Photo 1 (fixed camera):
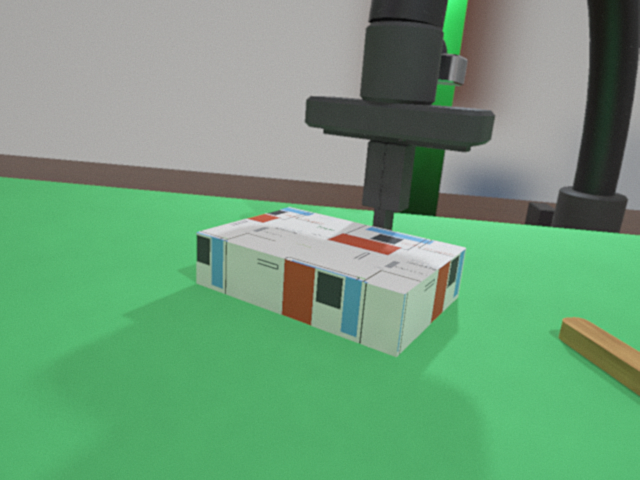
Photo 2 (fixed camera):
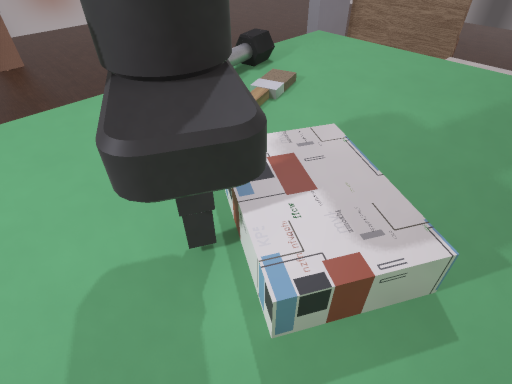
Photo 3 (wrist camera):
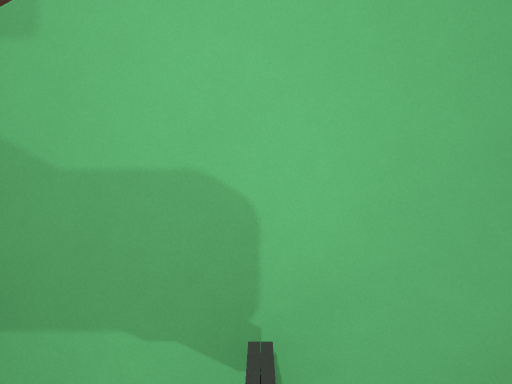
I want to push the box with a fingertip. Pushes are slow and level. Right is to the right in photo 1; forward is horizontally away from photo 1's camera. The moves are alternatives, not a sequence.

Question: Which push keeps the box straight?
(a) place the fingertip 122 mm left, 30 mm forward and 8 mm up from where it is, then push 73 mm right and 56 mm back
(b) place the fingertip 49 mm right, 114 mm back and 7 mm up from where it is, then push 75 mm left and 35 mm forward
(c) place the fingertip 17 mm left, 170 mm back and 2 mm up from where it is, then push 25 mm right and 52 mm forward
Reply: (b)

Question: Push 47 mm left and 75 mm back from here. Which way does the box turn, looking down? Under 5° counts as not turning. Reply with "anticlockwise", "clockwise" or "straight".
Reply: straight

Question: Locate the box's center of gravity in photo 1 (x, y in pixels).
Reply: [331, 265]

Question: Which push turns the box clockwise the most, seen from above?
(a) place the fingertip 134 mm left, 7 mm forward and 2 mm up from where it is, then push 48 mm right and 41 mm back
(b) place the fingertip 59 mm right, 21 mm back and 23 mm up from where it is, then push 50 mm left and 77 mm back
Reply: (b)

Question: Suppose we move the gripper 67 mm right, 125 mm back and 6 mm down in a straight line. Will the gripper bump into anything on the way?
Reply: Yes.

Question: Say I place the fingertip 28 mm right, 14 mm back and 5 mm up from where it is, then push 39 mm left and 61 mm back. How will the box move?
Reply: It slides, and turns clockwise by about 20° (seen from above).

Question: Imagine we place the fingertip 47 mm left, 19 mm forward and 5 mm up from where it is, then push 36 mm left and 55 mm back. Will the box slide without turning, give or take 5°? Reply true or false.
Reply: false

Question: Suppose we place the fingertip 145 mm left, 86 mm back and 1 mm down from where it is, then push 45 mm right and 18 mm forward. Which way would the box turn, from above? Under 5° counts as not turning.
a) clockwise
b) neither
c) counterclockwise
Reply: a

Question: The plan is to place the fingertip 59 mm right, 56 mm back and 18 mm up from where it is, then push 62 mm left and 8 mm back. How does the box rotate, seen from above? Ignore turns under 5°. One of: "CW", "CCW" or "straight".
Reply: CW
